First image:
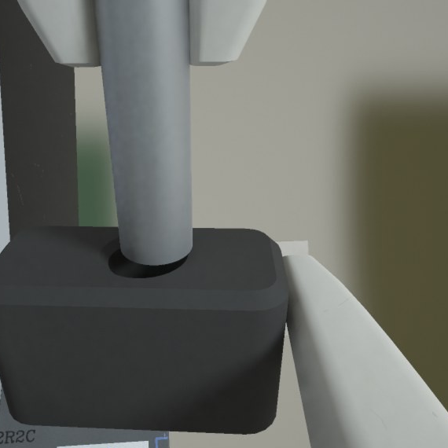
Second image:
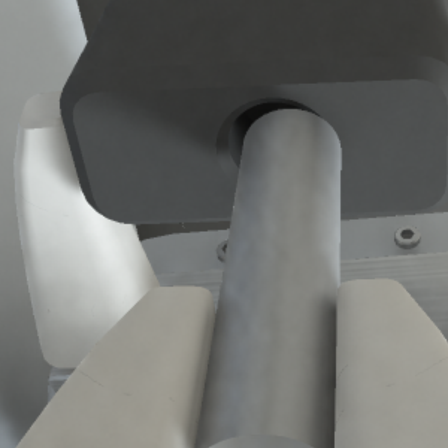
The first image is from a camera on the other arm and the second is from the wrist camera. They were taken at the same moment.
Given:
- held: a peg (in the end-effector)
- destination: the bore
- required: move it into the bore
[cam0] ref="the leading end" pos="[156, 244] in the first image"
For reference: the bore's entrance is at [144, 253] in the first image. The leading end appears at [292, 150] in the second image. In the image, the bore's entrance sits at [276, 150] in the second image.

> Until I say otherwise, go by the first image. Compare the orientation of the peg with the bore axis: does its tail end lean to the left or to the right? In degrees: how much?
0°
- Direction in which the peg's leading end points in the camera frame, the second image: [-0.01, -0.63, 0.78]
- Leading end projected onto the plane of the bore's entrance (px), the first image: [157, 251]

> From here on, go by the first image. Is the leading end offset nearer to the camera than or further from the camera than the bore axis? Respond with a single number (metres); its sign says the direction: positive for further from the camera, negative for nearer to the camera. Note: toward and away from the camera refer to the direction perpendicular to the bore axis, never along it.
+0.0004
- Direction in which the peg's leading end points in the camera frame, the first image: [0.02, 0.86, 0.52]
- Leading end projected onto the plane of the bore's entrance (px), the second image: [292, 145]
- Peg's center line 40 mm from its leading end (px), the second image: [271, 393]
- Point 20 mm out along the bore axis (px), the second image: [264, 246]

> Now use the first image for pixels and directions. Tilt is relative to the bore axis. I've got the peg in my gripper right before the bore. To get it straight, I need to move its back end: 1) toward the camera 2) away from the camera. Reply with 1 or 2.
2

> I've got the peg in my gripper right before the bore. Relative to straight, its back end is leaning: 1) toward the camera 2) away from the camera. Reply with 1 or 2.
1
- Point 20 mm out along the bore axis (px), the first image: [136, 141]
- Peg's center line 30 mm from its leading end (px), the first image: [145, 65]

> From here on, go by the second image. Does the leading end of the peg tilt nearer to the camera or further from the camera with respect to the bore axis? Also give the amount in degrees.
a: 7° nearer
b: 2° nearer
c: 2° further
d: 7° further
b

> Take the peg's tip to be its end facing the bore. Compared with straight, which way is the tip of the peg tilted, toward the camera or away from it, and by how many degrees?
Toward the camera, 2°
